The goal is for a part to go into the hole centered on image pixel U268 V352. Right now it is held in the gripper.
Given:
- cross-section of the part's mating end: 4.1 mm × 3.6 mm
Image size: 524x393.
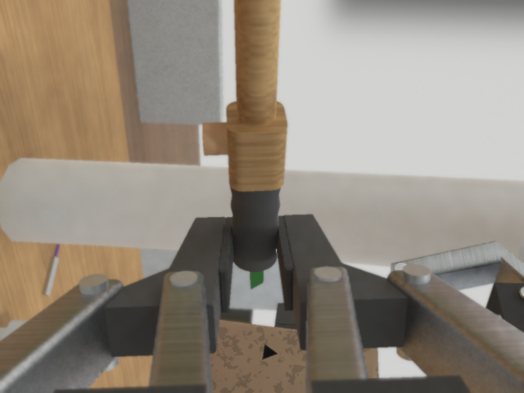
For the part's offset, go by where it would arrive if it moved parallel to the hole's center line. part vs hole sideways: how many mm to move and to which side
3.5 mm, right

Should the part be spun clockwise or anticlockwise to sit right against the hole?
clockwise

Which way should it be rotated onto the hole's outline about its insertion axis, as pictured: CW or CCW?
CW

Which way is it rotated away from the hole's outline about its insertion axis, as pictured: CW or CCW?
CCW

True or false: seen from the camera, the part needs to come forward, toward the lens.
True

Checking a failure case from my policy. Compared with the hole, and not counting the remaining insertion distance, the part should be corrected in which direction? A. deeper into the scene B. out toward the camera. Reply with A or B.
B
